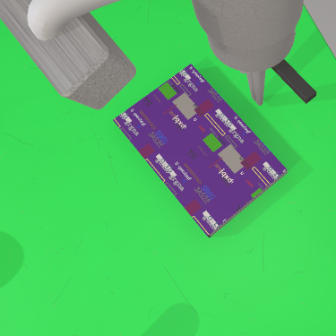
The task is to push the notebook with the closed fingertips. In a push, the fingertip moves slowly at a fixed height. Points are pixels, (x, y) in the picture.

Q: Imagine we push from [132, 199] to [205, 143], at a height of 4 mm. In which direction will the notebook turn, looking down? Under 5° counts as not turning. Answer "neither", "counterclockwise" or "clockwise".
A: neither
